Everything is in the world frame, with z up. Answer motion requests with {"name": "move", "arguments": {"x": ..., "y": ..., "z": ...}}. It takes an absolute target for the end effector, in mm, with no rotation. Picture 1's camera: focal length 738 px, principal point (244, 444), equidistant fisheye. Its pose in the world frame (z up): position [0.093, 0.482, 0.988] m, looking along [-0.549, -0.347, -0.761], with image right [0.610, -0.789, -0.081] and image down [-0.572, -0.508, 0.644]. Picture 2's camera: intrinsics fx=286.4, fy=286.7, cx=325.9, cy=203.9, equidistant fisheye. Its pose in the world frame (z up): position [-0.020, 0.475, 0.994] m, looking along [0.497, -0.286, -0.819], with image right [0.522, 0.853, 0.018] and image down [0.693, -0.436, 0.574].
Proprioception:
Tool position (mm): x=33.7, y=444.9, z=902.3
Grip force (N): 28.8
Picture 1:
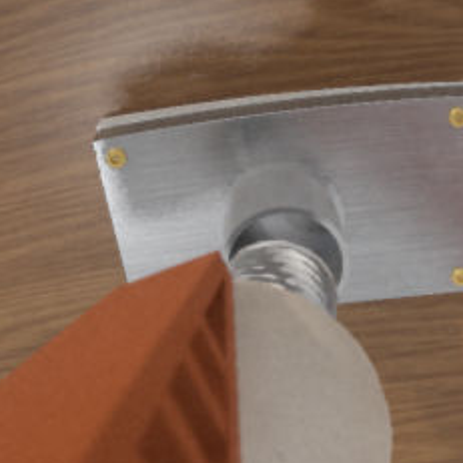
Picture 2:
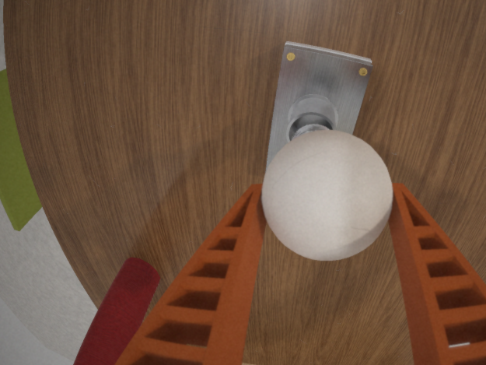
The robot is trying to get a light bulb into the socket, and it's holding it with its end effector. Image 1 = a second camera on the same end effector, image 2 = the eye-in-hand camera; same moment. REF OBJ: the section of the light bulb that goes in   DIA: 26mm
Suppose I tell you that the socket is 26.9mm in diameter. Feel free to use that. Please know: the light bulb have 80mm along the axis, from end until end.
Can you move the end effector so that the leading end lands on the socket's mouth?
{"name": "move", "arguments": {"x": 33.1, "y": 443.4, "z": 886.4}}
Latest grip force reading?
28.8 N
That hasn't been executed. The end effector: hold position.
{"name": "move", "arguments": {"x": 33.7, "y": 444.9, "z": 902.3}}
